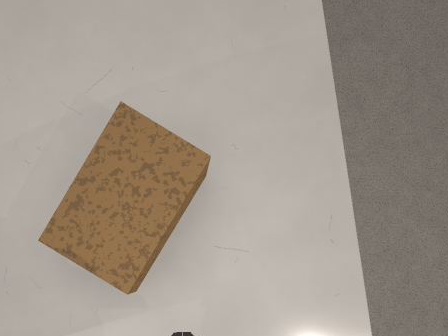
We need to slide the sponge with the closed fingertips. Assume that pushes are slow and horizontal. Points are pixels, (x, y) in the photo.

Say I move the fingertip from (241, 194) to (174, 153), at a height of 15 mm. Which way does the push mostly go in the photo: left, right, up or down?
left

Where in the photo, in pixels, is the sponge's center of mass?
(129, 205)

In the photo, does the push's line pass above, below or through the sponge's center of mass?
Above it

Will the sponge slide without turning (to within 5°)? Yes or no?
No
